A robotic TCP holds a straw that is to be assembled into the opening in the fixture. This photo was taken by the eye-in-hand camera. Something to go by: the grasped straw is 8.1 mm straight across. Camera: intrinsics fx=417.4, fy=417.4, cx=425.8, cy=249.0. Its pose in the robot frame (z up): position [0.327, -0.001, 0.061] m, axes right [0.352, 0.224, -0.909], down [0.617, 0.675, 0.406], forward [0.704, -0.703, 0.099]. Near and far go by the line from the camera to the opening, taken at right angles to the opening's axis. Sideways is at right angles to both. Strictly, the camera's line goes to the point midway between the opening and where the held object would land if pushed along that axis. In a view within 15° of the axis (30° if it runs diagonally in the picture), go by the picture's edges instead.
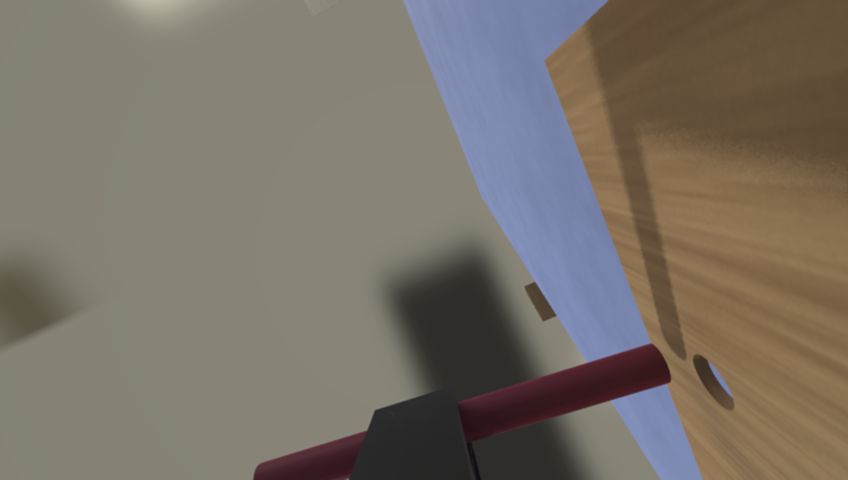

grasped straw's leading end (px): [659, 363]
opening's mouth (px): [712, 381]
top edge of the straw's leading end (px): [649, 343]
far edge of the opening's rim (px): [703, 384]
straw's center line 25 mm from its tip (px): [538, 399]
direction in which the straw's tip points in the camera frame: [0.94, -0.32, -0.08]
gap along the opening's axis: 3.6 mm
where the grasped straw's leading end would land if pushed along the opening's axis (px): [676, 356]
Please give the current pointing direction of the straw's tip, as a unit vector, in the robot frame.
[0.08, 0.05, -1.00]
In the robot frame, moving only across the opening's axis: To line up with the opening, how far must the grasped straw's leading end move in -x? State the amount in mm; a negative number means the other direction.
7.3
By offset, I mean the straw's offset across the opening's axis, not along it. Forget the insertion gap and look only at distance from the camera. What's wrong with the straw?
Too far from the camera.
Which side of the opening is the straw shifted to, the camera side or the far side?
The far side, 9.7 mm.
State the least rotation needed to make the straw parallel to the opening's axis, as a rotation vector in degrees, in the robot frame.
[-3, 4, 0]
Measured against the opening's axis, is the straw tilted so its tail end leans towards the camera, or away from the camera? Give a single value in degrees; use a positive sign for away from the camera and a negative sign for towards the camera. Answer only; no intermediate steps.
-3
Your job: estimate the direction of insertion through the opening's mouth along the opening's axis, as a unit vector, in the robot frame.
[0.00, 0.00, -1.00]
